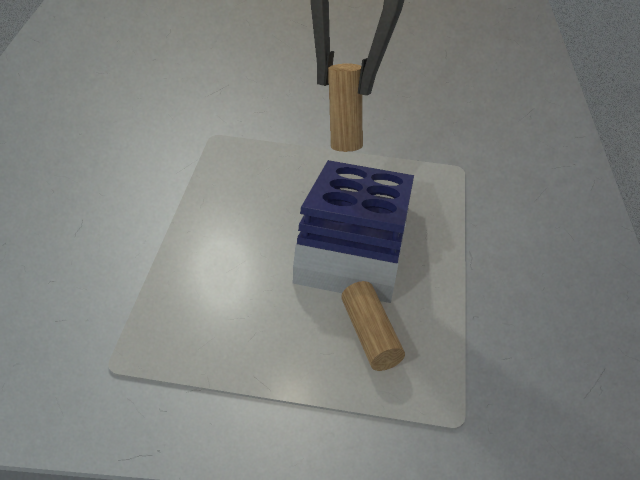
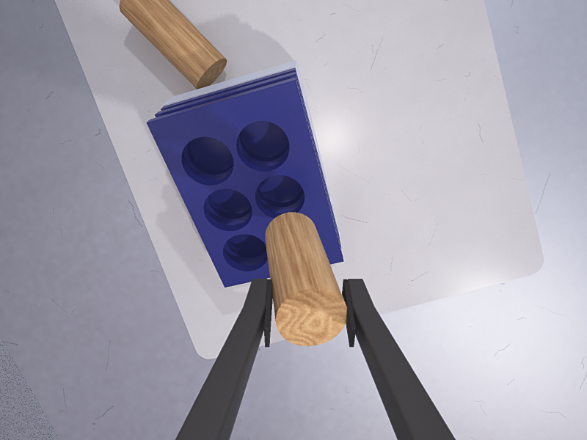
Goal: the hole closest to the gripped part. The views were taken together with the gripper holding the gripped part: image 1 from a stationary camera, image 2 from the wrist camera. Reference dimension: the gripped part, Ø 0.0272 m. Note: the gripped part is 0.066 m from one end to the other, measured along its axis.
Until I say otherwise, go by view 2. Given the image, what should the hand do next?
Tilt the gripped part's rear end 7° to the left and 6° further from the camera, pivoting on its tip. Move the gripped part 7.0 mm to the left and 5.3 mm nearer to the camera. Then slide it straight in.
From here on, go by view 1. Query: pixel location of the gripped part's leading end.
[346, 146]
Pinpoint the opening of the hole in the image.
[346, 185]
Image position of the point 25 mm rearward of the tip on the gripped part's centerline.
[346, 117]
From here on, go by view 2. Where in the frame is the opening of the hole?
[279, 197]
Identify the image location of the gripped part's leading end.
[291, 235]
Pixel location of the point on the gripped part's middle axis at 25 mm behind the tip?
[297, 260]
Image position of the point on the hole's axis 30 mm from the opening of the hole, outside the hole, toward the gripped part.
[278, 224]
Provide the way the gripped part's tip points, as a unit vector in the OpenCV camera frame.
[-0.12, -0.43, 0.90]
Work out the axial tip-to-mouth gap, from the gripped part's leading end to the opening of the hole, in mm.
32.2
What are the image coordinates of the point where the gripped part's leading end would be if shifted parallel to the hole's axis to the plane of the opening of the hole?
[291, 206]
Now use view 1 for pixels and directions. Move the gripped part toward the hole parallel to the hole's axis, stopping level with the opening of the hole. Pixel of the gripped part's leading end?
[341, 181]
